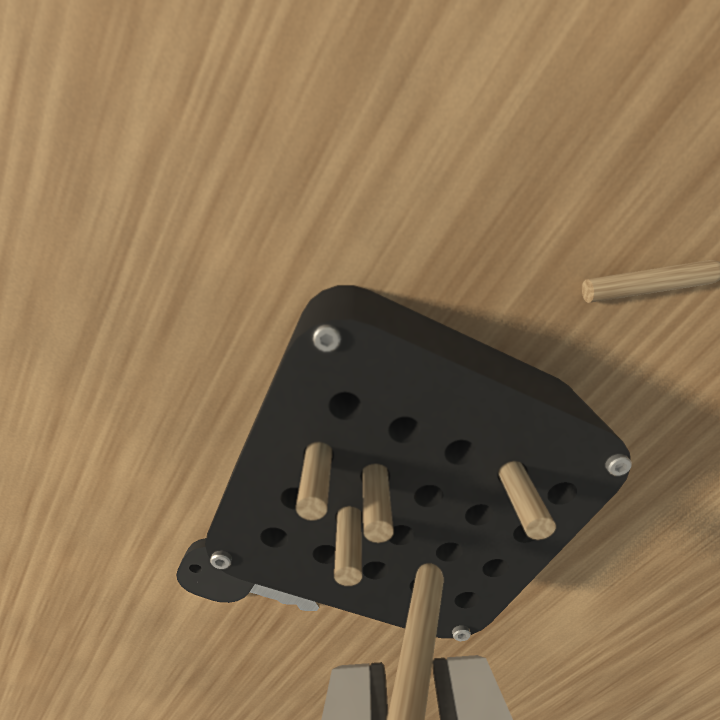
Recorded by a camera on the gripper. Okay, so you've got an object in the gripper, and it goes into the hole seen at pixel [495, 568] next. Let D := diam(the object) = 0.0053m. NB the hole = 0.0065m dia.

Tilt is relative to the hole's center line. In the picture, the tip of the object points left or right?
right

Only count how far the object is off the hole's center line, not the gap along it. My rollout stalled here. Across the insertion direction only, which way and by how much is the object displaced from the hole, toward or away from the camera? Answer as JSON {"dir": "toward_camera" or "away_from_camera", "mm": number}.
{"dir": "toward_camera", "mm": 19.8}

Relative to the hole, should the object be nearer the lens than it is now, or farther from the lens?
Farther
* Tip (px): (431, 567)
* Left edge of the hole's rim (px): (482, 570)
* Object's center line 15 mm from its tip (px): (419, 641)
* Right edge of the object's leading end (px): (437, 567)
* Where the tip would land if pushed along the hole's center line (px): (423, 523)
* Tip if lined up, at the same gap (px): (511, 613)
